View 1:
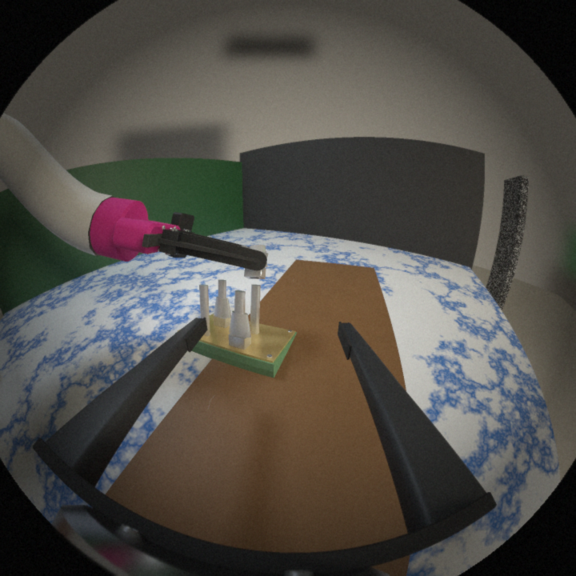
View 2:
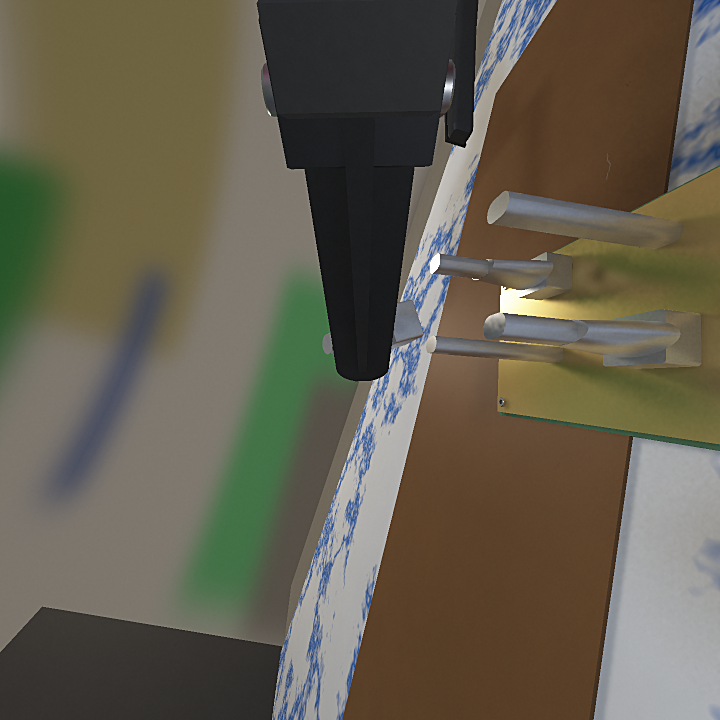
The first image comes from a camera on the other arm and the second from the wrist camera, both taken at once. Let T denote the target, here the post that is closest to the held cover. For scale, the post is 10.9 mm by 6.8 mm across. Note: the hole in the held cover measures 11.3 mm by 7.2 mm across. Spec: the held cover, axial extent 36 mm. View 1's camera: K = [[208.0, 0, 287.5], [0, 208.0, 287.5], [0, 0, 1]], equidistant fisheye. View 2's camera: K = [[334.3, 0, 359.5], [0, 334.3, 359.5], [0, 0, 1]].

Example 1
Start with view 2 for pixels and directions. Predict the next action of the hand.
Tilt the held cover's back end 18° toward the top of the picture and 11° to the far side, pivoting on its leading end. Turn it 5° clockwise, as seen from its back end. Shift the held cover 7.8 mm toward the bottom of the picture and 3.6 mm to the near side. Then guide it straight on.

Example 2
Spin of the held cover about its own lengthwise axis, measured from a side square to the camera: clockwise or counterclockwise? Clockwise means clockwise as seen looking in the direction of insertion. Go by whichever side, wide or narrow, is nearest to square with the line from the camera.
Counterclockwise

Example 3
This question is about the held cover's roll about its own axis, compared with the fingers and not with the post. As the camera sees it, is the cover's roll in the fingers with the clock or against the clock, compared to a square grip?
with the clock
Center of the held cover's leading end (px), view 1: (254, 277)
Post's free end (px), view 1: (255, 285)
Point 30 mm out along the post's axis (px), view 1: (257, 257)
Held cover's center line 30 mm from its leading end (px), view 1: (257, 250)
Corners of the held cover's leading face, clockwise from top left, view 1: (243, 276), (261, 276), (265, 279), (248, 279)
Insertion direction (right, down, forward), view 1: [-0.07, 0.97, 0.22]
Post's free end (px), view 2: (431, 344)
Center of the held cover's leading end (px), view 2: (408, 323)
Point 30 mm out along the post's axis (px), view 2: (359, 338)
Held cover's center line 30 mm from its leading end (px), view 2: (341, 340)
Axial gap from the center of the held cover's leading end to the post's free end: 9.5 mm
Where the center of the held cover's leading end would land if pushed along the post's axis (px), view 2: (430, 325)
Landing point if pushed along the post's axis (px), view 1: (254, 286)

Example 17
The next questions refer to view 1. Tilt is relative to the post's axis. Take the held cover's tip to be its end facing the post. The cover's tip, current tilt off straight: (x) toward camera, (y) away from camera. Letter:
x

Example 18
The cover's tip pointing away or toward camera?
toward

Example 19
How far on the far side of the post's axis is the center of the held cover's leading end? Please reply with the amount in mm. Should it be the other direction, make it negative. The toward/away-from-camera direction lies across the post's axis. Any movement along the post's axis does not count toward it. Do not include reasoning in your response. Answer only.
-8.4
